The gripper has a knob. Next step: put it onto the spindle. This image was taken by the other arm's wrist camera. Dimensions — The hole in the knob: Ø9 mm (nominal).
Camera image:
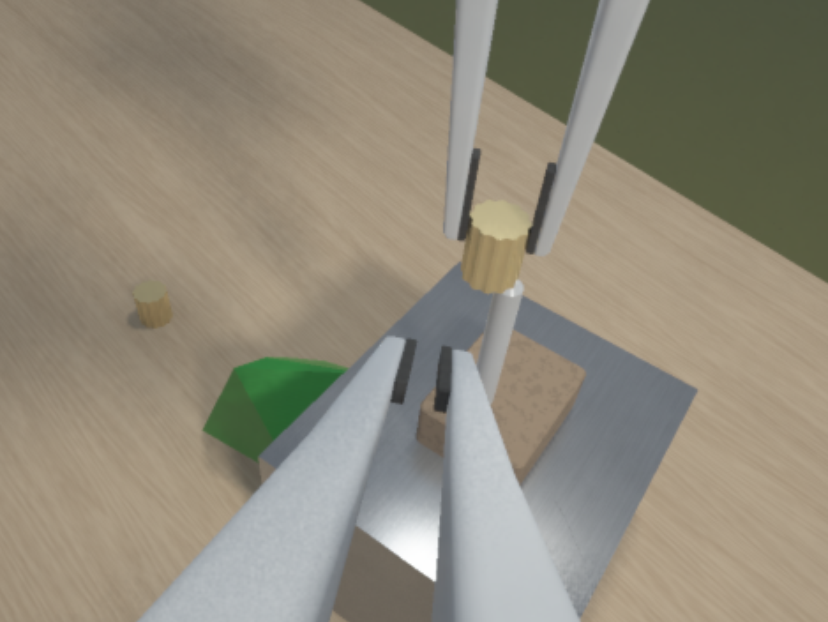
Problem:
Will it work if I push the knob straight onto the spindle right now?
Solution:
Not yet. Move the knob 6.8 mm right and 1.1 mm towards the camera. Then guide it straight on.

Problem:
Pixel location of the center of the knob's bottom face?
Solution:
[489, 273]

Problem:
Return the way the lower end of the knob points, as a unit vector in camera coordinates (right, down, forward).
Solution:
[-0.13, 0.69, 0.72]

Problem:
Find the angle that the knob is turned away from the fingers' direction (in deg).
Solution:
0°

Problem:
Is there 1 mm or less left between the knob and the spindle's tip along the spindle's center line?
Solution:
Yes

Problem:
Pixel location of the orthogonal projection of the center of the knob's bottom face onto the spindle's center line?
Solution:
[510, 281]

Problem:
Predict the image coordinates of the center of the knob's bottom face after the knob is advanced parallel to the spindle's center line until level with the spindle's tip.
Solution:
[489, 273]

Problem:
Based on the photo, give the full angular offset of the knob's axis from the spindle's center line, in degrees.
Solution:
0°
